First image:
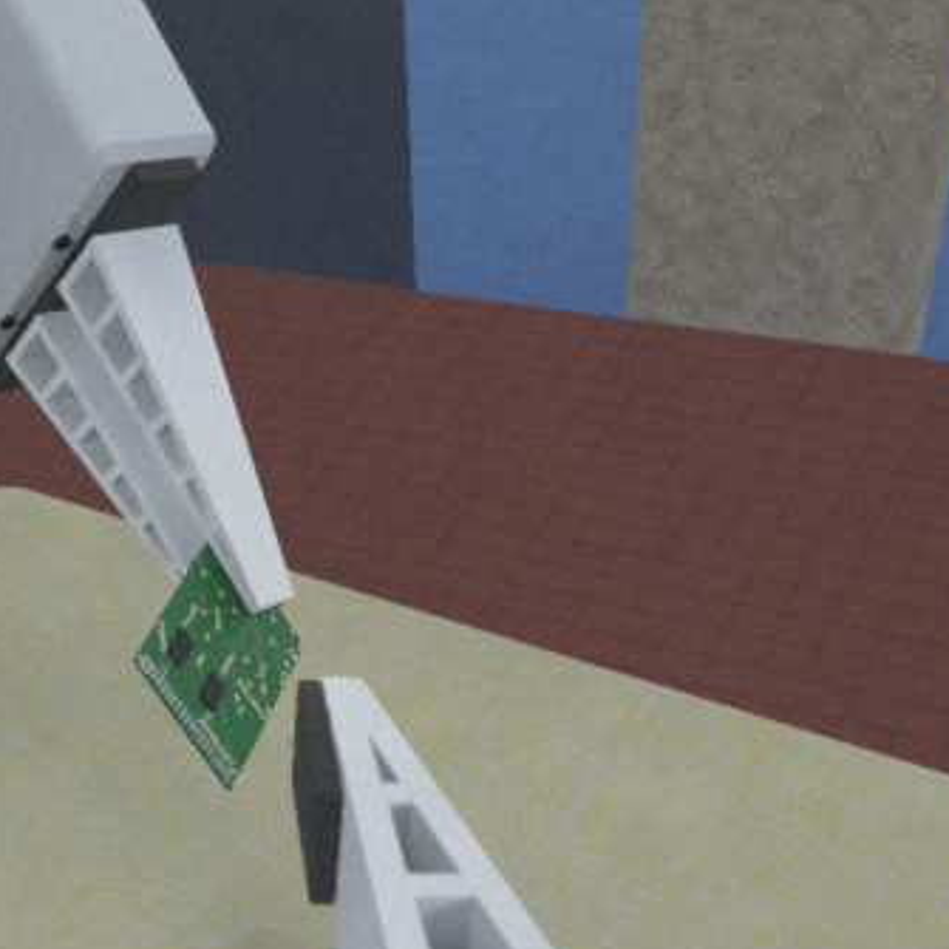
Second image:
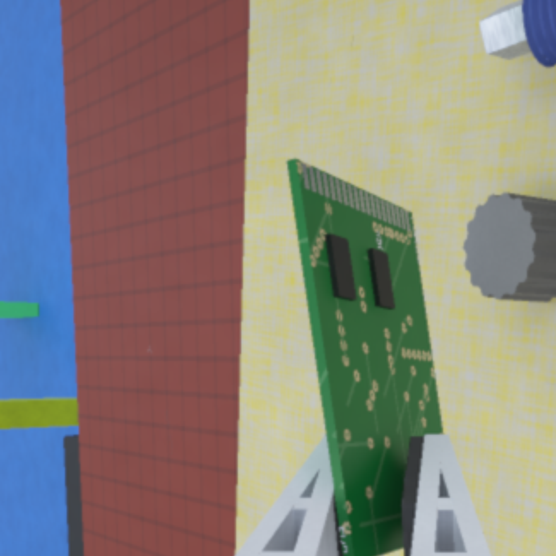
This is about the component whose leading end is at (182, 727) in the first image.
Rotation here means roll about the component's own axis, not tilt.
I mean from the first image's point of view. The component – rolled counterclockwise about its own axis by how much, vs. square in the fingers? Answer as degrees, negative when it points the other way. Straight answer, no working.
-19.8
